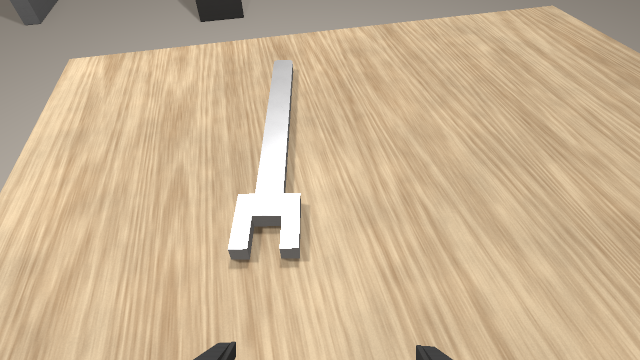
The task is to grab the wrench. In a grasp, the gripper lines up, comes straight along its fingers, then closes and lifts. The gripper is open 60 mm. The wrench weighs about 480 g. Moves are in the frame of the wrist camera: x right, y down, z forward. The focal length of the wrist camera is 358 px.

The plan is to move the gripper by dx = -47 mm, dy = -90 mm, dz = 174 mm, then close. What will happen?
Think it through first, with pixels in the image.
Open fingertips: (228, 139) and (301, 139)
Their height above the table: 10 mm
Way in: clear.
The fingers overlap it by 5 mm from their tips.
Width at the pads: 19 mm
Once gripped, the pads press on it head-on.
Weight: about 480 g
Center of mass: (275, 142)
The pads can hold that.
Answer: It's held firmly, and lifts cleanly.
